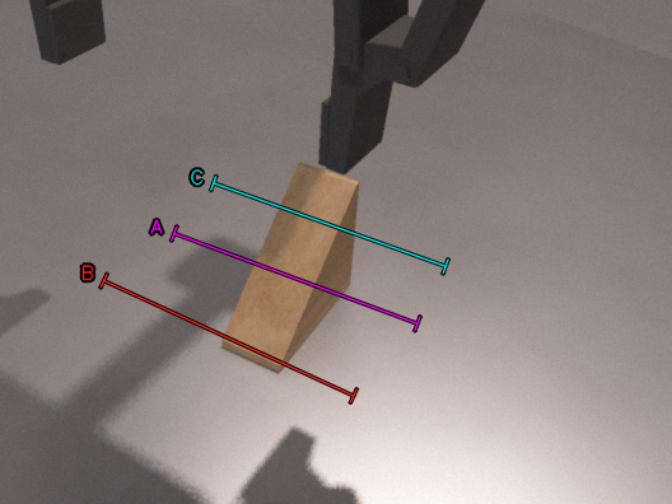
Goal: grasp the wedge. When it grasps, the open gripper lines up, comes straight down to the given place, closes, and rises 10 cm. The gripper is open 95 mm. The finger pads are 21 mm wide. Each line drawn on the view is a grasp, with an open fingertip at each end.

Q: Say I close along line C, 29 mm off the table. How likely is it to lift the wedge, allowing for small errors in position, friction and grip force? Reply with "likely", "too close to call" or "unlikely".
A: likely
